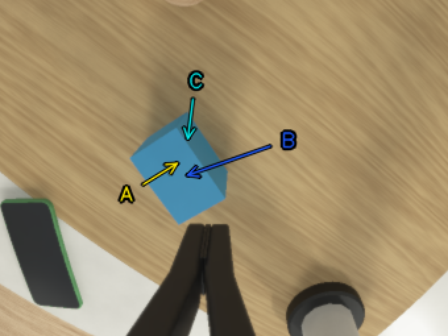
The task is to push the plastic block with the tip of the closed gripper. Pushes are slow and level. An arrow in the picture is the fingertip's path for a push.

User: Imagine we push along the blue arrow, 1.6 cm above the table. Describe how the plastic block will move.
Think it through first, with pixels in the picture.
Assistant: The push goes from (270, 146) to (187, 175).
In the picture, it goes mostly left.
The center of mass is at (182, 165). Projected to the push's height, it's at (185, 159).
The push's line passes below the center of mass.
Pushing left, below the center of mass, turns it clockwise.
Answer: It slides, and turns clockwise by about 50° (seen from above).
